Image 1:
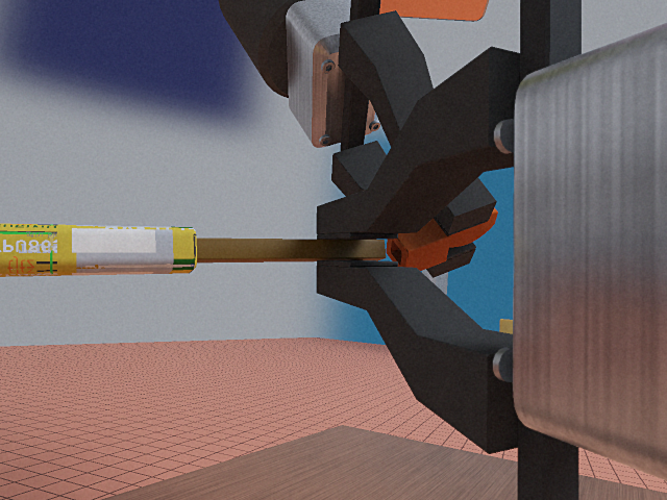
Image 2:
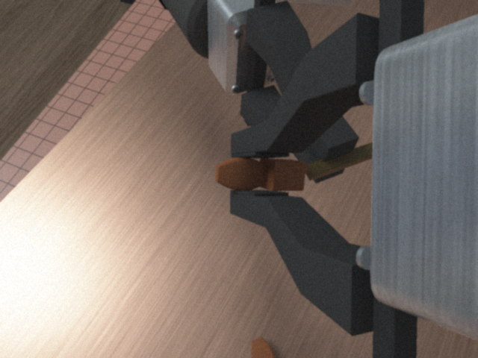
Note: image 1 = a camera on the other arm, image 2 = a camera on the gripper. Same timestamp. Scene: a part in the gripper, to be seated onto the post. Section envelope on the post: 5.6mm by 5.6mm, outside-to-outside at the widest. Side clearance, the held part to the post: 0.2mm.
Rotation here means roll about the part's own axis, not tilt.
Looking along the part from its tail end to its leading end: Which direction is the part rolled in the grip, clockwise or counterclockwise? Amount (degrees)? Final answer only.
clockwise, 7°
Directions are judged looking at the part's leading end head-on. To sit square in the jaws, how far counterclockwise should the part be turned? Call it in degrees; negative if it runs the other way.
-7
